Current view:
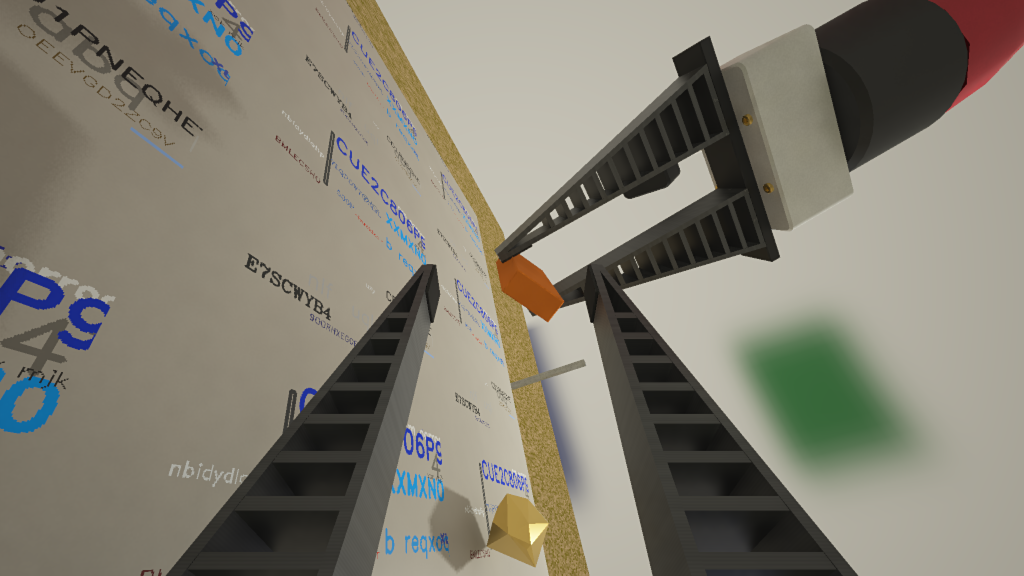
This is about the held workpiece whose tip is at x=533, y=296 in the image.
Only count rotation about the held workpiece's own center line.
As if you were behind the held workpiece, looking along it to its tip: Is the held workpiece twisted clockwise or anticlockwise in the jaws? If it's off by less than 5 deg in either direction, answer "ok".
Clockwise
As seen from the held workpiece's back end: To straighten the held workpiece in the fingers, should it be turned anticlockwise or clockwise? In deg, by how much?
Anticlockwise, 25 deg
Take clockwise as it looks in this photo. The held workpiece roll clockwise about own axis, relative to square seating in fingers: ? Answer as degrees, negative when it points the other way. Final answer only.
-25
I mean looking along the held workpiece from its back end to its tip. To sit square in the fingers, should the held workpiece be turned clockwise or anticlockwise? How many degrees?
Anticlockwise, 25 deg
